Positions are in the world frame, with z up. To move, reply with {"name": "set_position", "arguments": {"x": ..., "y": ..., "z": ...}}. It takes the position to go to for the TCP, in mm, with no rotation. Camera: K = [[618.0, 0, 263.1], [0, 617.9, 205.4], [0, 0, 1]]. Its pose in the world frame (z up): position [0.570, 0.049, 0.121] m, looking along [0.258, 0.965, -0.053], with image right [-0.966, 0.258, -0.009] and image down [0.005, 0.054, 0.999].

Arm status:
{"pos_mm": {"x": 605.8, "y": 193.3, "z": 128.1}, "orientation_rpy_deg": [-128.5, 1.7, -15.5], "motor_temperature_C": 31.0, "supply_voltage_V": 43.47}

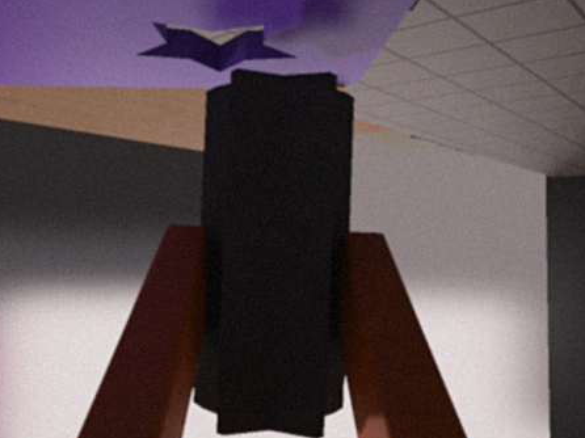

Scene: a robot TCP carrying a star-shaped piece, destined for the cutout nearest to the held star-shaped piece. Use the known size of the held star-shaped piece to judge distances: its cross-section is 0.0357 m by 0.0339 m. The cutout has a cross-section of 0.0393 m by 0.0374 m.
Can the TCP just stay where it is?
{"name": "set_position", "arguments": {"x": 605.8, "y": 193.3, "z": 128.1}}

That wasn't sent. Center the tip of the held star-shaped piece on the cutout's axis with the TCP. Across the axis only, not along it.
{"name": "set_position", "arguments": {"x": 619.9, "y": 187.6, "z": 128.1}}

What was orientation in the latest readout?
[-128.5, 1.7, -15.5]
